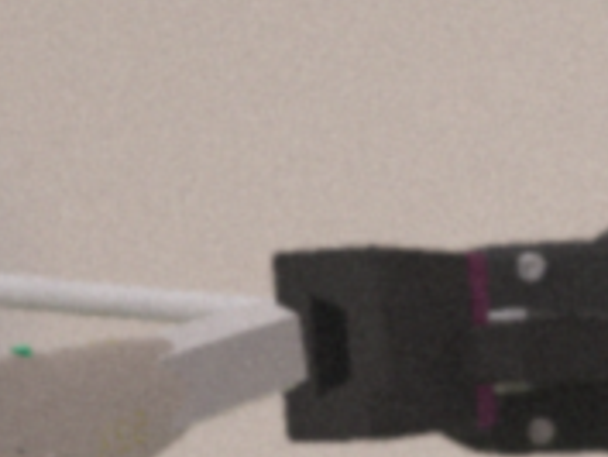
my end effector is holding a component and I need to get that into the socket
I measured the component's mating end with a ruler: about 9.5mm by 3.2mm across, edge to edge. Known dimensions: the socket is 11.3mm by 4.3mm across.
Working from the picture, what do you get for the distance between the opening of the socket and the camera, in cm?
17.4 cm

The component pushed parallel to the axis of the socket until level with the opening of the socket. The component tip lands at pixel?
(351,344)

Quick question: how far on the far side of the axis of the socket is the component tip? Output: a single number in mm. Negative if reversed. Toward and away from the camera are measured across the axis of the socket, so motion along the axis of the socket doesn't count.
-2.5

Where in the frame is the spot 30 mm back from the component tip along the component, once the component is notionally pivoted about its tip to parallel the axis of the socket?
(67,354)

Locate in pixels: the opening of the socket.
(330,345)

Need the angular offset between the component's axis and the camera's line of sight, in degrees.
37°

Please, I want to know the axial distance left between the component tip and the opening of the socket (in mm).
10.9 mm

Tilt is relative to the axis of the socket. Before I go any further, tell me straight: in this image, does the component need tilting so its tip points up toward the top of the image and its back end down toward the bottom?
No

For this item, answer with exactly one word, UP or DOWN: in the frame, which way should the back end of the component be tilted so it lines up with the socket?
UP

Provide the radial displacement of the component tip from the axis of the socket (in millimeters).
2.5 mm
